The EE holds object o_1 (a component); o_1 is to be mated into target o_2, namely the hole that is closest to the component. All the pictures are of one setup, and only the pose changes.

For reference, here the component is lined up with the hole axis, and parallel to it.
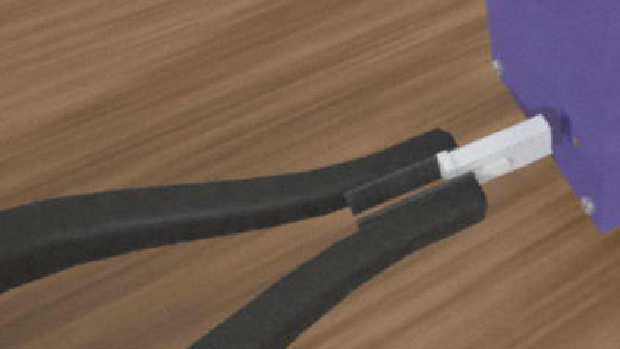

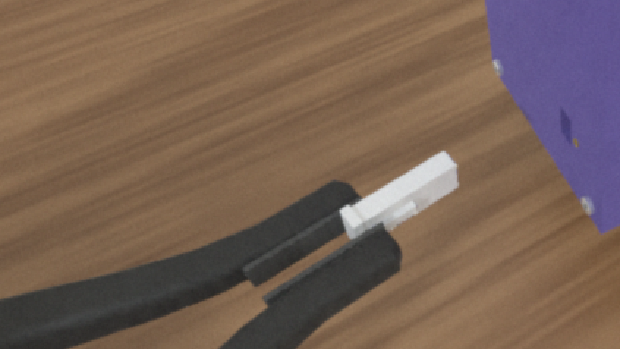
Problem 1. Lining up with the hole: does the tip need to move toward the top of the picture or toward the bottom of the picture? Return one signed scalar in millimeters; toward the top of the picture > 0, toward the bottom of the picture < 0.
-1.2

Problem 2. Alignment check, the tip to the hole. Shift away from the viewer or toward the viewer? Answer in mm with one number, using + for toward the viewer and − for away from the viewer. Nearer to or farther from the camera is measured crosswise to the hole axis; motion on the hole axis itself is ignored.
+3.7

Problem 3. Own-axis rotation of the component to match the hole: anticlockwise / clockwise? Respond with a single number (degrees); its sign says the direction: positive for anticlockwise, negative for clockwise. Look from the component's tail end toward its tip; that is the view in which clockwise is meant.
+5

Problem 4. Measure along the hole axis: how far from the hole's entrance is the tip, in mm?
26.0 mm

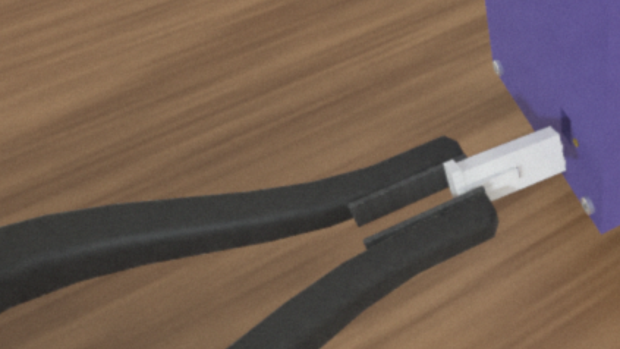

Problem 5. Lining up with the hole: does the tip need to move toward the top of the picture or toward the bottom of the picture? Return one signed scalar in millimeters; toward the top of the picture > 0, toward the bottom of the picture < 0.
+3.8

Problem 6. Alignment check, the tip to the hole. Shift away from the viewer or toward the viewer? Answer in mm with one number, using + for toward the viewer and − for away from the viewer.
-4.9

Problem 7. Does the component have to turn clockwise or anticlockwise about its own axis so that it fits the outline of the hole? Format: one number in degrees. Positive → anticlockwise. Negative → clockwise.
-24

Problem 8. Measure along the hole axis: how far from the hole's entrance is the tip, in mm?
4.7 mm

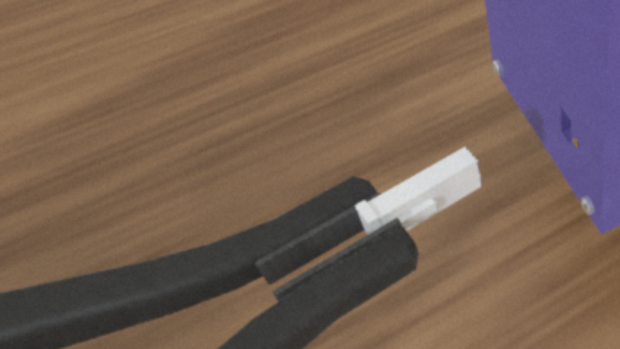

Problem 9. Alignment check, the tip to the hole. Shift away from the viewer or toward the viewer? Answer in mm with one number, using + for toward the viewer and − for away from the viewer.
-4.1

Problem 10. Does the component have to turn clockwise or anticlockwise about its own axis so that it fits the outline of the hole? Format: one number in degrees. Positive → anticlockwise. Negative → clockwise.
-1

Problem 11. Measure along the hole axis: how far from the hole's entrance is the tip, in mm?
22.8 mm

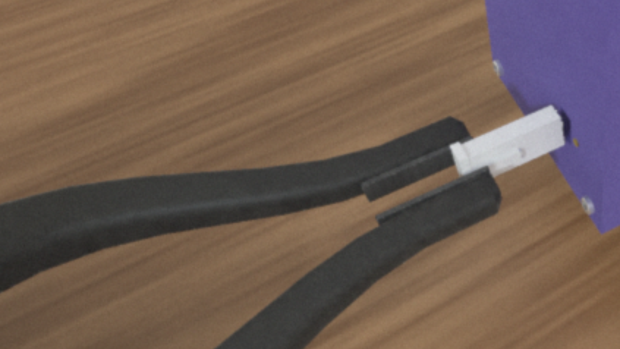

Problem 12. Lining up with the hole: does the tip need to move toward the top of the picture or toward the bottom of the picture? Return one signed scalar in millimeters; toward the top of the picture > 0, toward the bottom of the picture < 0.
-0.9

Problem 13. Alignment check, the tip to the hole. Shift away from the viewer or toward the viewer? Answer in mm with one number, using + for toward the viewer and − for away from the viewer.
+1.7

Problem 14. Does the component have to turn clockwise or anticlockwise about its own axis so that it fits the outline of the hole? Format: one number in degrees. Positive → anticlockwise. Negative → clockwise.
-6

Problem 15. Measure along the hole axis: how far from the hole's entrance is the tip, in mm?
0.8 mm

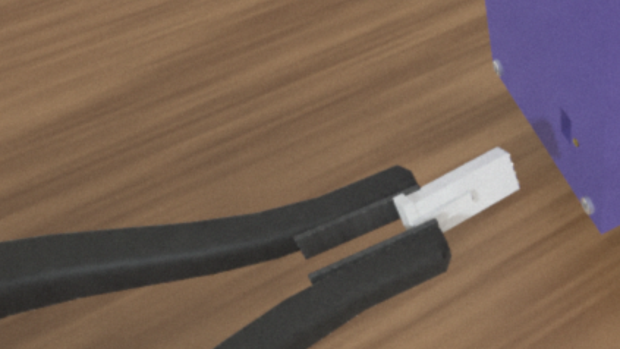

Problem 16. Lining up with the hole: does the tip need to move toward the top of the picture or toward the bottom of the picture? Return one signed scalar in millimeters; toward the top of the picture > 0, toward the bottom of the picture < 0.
+3.4

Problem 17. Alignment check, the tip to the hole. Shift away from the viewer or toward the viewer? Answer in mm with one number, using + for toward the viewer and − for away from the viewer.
-2.9

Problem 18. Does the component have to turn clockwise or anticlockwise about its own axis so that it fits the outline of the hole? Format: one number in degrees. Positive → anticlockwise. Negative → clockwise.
-27

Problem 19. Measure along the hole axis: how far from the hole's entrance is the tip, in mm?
15.8 mm

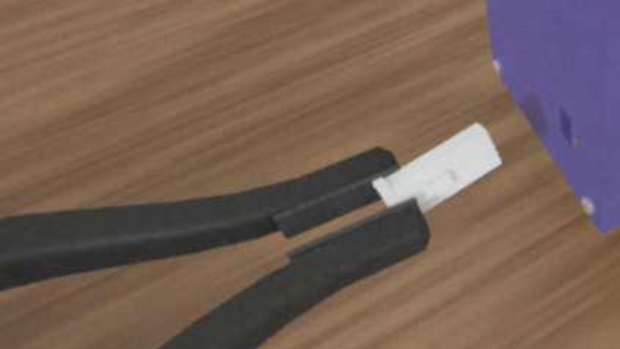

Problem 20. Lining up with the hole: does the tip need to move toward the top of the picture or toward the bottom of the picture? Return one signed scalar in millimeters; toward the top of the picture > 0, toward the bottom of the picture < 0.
-3.1

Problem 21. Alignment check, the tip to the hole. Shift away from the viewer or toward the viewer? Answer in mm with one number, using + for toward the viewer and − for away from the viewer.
-4.0

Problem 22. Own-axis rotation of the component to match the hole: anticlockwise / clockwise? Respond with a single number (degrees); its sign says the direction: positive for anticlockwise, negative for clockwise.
-24

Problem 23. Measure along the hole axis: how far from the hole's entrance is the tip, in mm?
17.7 mm

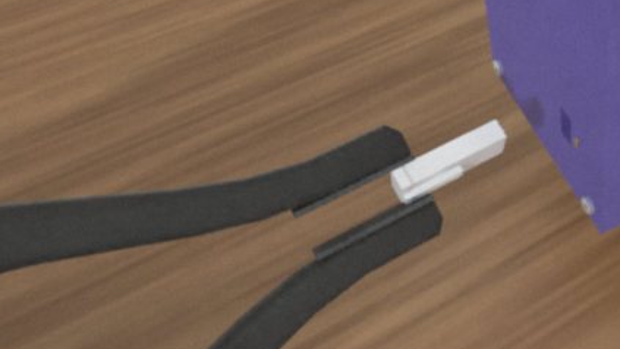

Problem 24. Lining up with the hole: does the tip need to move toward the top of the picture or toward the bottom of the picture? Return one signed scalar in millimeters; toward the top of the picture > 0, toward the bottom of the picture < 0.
-3.7

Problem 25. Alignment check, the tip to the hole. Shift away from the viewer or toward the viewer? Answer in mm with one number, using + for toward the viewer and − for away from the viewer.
+0.9

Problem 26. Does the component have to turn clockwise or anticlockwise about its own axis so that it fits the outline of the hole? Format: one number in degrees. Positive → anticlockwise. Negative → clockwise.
+18

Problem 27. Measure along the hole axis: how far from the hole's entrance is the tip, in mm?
14.2 mm
